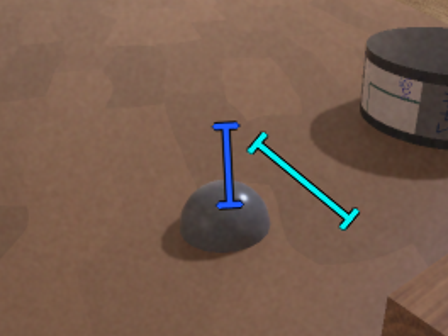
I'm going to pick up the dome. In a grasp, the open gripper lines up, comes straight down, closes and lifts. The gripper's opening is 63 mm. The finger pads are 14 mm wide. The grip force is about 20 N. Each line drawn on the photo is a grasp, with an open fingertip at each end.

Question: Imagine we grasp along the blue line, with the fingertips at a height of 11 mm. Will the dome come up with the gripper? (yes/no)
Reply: no
